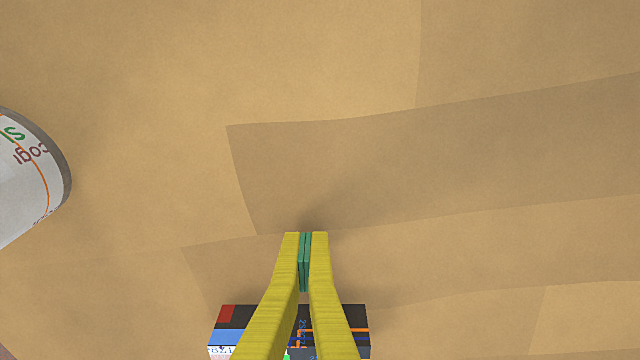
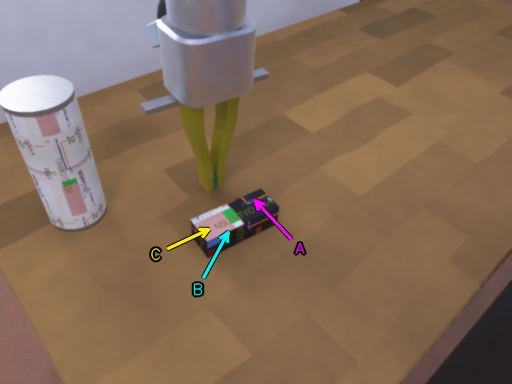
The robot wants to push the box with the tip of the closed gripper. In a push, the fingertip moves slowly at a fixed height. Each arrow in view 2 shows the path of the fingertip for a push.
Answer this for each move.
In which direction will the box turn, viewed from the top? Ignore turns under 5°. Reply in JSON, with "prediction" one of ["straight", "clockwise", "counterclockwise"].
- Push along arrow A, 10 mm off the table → {"prediction": "counterclockwise"}
